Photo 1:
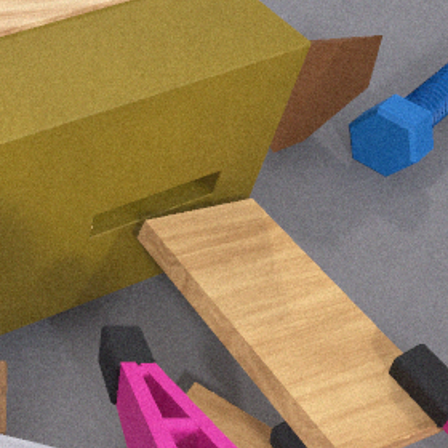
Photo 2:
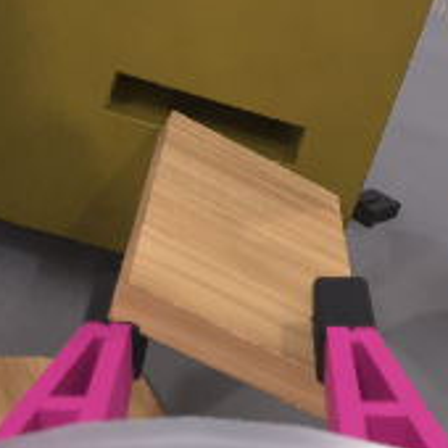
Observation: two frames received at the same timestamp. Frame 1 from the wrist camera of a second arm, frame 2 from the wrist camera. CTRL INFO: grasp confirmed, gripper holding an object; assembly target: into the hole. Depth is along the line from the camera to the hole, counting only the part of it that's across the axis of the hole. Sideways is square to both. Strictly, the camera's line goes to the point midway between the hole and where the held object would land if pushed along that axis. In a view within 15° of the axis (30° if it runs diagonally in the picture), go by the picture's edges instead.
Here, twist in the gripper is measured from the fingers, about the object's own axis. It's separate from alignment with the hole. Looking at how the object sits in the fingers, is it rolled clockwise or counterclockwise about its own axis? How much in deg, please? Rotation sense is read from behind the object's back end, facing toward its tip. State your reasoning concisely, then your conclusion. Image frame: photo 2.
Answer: Across its tip, its midline runs from (165, 123) to (329, 208)
Square in the fingers, that would run from (155, 165) to (342, 167)
So it's rolled about 28° clockwise
Answer: Clockwise, 28°

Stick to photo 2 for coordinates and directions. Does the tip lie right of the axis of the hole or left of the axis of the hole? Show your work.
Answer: Tip at (248, 166), hole at (205, 119)
Gap along the axis ≈ 5.1 mm
Pushed straight in, it lands at (249, 158)
Its miss has a component of 47.0 px right
Scale that way ≈ 4.51 px/mm
Offset = 47.0 / 4.51 = 10.4 mm
Answer: Right

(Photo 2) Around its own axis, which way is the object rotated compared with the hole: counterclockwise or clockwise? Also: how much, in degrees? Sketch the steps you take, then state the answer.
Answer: Across its tip, its midline runs from (165, 123) to (329, 208)
Matched to the hole, that would run from (158, 140) to (337, 192)
So it's rolled about 11° clockwise
Answer: Clockwise, 11°

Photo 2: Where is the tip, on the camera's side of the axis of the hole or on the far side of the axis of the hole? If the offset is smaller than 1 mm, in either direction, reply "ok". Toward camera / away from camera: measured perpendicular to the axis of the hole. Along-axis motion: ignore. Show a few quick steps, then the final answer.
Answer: Photo 2: tip at (248, 166), hole at (205, 119)
Photo 1: tip at (195, 217), hole at (156, 204)
Let g be the gap along the axis, d the offset away from photo 2's camera, and s the offset to the right in photo 2
s ≈ 10.4 mm
In photo 2 it looks 8.4 mm out along the axis: 0.31 g + 0.95 d - 0.07 s = 8.4
In photo 1 it looks 10.4 mm out along the axis: 0.85 g + 0.47 d + 0.22 s = 10.4
Solving: g = 5.2 mm, d = 7.9 mm
Answer: Far side

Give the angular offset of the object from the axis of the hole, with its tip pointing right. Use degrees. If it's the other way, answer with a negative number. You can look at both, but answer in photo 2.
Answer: 0

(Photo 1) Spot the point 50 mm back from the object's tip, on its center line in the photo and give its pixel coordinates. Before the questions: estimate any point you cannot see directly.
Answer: (306, 341)

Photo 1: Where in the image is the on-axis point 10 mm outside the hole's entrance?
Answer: (175, 227)

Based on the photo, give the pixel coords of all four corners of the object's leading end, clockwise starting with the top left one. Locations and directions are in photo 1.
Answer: (145, 219), (251, 197), (241, 214), (136, 237)

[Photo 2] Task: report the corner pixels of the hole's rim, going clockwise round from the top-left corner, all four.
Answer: (115, 72), (305, 128), (292, 165), (105, 110)

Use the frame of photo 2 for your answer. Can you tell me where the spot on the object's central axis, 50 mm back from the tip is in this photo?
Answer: (245, 263)

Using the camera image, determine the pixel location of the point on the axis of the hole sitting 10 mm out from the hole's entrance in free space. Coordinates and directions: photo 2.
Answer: (203, 134)

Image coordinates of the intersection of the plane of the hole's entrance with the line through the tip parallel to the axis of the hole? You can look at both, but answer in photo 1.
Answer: (185, 206)
